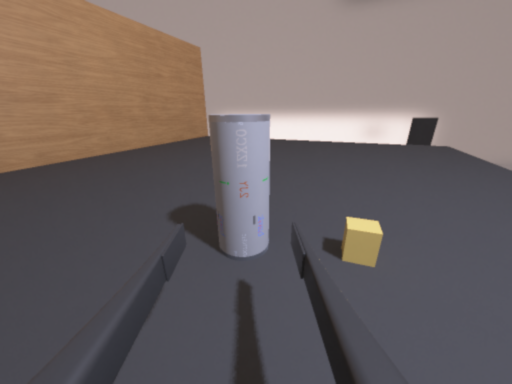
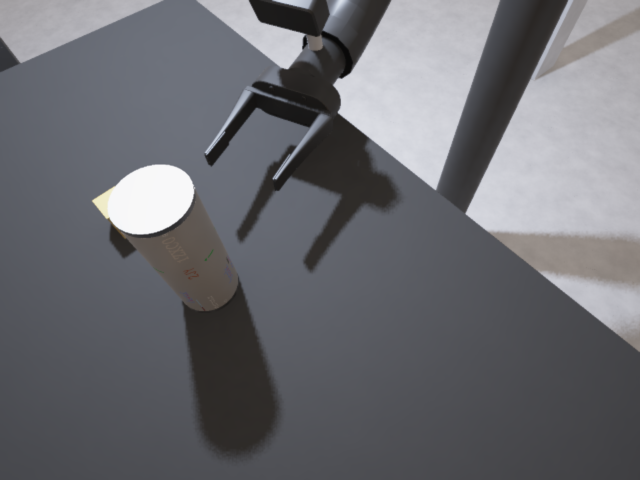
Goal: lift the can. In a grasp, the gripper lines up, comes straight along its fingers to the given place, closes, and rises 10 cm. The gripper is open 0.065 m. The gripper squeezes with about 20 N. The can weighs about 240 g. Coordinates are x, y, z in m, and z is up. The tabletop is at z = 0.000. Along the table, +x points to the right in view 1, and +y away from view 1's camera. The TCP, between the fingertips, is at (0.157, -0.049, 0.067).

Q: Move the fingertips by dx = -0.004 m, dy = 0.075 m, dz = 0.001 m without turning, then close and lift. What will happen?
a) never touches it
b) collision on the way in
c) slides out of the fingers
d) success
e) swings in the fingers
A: d

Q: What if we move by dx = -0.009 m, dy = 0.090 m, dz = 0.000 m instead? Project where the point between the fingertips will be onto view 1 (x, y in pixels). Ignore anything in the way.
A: (236, 185)

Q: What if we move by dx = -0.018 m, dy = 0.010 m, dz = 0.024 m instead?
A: (209, 190)
